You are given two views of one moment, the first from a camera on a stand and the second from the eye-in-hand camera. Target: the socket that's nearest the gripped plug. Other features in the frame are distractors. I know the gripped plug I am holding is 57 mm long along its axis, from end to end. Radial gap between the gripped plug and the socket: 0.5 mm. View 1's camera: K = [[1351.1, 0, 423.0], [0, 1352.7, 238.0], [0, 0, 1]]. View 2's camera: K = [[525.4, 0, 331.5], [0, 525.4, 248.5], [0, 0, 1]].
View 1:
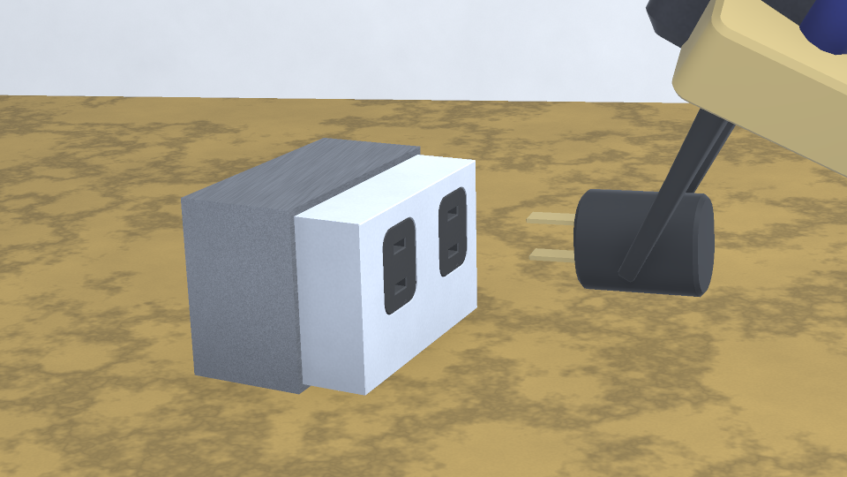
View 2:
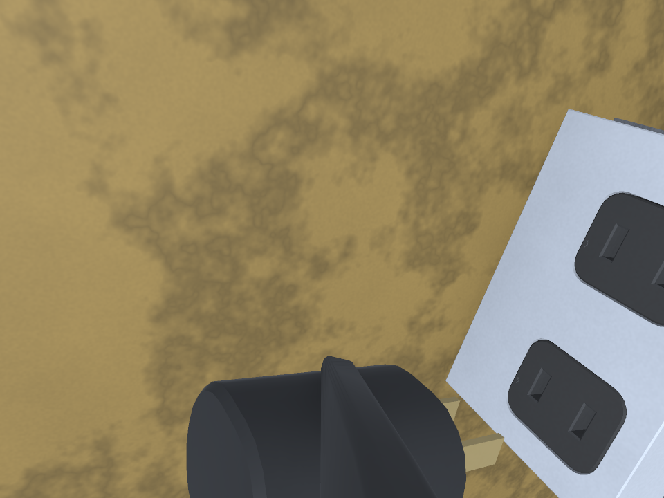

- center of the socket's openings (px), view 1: (453, 232)
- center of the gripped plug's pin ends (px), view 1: (530, 235)
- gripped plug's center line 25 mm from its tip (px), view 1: (605, 240)
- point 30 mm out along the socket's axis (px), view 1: (539, 242)
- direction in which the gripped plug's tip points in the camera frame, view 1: [-0.92, -0.05, 0.40]
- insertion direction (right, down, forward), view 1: [-0.90, -0.11, 0.43]
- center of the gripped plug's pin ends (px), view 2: (475, 428)
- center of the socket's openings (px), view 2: (559, 403)
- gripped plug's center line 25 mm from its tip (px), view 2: (381, 448)
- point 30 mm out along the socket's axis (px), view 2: (467, 410)
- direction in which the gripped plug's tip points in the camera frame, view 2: [0.84, 0.04, 0.54]
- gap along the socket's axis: 25 mm
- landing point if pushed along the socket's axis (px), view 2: (551, 420)
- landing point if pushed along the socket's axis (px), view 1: (459, 227)

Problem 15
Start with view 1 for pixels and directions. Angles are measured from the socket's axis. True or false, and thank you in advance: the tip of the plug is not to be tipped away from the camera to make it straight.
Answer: False

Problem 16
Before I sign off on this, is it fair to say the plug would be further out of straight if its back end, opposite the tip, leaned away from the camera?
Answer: Yes

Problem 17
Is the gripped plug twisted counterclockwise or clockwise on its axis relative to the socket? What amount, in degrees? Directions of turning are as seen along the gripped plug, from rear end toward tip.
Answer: 5° counterclockwise

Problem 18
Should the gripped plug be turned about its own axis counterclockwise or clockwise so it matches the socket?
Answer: clockwise

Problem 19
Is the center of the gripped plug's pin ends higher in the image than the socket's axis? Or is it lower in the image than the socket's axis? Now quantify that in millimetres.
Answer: 2 mm higher

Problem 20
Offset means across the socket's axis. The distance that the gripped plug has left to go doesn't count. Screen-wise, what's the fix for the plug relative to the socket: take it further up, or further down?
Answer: Take it further down on the screen.

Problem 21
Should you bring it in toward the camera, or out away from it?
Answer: In toward the camera

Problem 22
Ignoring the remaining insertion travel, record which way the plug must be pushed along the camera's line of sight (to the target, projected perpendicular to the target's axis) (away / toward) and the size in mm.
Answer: Toward, 5 mm

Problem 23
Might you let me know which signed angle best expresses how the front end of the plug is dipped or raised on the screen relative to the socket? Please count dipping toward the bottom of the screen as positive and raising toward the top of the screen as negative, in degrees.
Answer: +3°

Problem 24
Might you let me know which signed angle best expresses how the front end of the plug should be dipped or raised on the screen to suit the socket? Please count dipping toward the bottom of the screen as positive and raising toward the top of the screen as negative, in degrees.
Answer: -3°

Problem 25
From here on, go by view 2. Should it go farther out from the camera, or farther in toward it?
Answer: Farther in toward the camera, 3 mm.

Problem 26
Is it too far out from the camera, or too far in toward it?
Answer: Too far out from the camera, 3 mm.
